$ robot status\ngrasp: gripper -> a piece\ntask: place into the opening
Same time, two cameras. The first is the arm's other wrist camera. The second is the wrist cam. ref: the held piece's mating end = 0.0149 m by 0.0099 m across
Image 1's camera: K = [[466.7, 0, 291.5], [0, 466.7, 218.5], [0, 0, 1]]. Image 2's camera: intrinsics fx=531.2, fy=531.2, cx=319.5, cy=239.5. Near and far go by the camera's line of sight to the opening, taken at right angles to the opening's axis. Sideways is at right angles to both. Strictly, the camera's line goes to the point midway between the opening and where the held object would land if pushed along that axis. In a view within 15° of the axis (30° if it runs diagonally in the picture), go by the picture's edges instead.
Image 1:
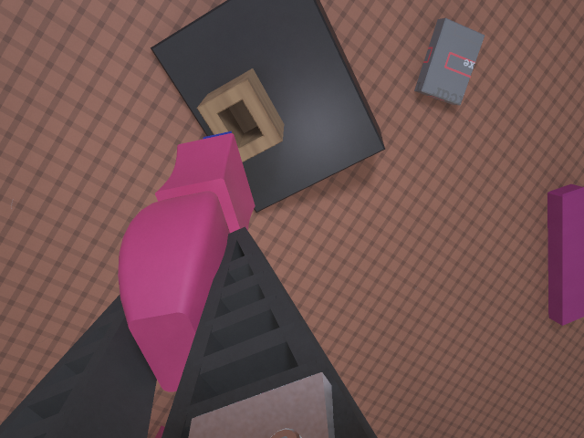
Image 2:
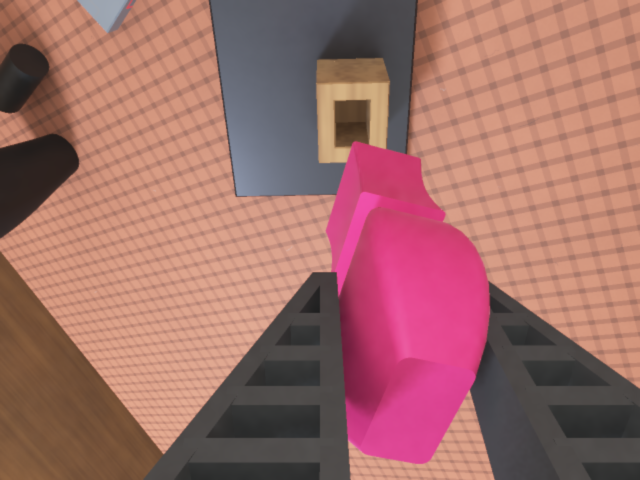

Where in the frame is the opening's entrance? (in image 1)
(240, 125)
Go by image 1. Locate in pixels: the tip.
(224, 149)
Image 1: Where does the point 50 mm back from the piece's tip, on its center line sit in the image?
(206, 223)
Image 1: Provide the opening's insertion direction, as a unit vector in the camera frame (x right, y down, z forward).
[0.01, -0.46, 0.89]
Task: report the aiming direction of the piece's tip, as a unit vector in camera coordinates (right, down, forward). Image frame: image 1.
[-0.02, -0.53, 0.85]
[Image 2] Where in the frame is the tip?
(365, 165)
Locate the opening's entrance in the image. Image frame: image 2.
(352, 124)
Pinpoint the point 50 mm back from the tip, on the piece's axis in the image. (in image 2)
(382, 250)
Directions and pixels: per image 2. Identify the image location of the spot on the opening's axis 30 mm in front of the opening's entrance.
(357, 163)
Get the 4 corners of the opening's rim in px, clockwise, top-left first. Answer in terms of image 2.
(334, 101), (370, 100), (369, 146), (335, 147)
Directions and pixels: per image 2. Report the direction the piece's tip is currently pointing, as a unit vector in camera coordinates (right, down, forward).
[0.00, -0.49, 0.87]
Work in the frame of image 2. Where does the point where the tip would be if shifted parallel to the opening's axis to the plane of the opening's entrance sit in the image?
(359, 126)
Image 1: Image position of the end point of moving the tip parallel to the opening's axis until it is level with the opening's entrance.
(234, 126)
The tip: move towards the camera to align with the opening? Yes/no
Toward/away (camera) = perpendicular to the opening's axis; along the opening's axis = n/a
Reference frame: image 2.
yes
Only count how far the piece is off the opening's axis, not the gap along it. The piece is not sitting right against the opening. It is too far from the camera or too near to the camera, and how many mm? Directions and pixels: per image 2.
Too far from the camera, by 1.0 mm.
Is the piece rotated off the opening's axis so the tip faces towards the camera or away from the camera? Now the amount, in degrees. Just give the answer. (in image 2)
away, 5°
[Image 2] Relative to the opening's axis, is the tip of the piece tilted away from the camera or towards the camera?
away
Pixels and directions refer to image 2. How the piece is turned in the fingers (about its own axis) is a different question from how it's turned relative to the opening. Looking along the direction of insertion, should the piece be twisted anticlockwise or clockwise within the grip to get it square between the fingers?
anticlockwise
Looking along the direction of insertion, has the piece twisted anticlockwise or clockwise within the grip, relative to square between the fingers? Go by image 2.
clockwise
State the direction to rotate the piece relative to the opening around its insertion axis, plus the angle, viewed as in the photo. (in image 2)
counterclockwise, 16°
